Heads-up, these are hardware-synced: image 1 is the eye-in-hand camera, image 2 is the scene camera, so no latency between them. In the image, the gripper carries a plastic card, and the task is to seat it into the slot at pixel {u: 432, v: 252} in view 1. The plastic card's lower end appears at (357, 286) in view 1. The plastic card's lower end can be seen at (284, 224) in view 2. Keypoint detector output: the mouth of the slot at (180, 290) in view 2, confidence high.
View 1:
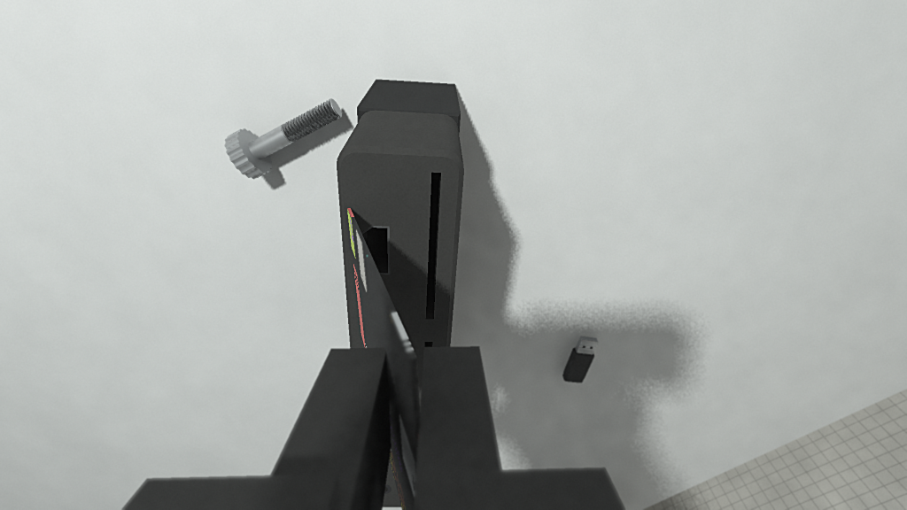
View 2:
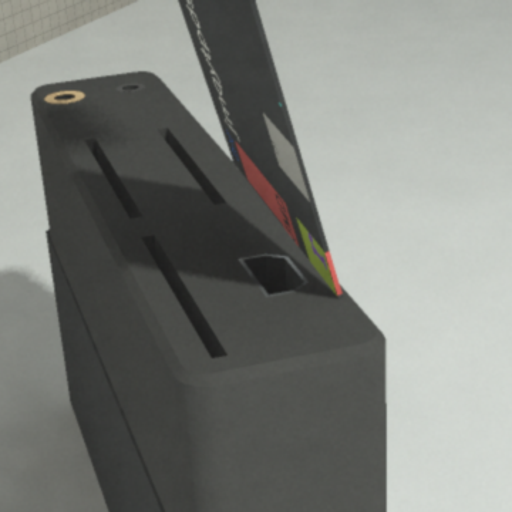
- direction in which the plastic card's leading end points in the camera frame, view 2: [0.27, 0.70, 0.66]
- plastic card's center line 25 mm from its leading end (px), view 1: (368, 321)
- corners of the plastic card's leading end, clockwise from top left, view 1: (347, 211), (350, 211), (365, 351), (363, 352)
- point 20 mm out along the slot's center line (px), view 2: (171, 191)
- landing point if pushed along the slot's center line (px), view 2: (285, 246)
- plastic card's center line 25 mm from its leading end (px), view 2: (251, 122)

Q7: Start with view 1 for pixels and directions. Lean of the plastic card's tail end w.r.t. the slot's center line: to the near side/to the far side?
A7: near side

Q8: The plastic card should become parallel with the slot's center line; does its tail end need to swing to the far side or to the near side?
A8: far side
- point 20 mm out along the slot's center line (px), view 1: (432, 287)
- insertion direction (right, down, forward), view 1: [-0.03, -0.51, 0.86]

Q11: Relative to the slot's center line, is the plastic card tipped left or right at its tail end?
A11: right

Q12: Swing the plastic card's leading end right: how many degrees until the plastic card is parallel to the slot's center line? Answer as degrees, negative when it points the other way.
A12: 14.4

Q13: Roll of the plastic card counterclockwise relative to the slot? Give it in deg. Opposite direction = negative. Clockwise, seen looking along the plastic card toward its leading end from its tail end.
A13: 3.1

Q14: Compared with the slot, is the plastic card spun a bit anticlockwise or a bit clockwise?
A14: anticlockwise
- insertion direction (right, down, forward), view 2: [0.06, 0.88, 0.47]

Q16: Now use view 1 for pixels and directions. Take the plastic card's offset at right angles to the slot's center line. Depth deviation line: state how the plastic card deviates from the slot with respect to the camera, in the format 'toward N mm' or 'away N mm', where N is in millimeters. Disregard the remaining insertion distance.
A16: away 14 mm

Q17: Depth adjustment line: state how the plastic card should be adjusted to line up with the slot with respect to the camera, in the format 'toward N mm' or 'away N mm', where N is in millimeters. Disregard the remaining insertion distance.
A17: toward 14 mm
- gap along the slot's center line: 5 mm
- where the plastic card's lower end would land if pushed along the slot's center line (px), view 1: (359, 278)

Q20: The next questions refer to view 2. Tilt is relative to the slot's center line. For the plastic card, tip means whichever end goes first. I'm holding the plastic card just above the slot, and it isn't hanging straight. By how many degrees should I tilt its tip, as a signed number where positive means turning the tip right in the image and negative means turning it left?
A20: -12.7°

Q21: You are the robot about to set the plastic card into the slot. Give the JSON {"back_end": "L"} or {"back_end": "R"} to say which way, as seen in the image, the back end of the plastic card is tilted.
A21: {"back_end": "L"}
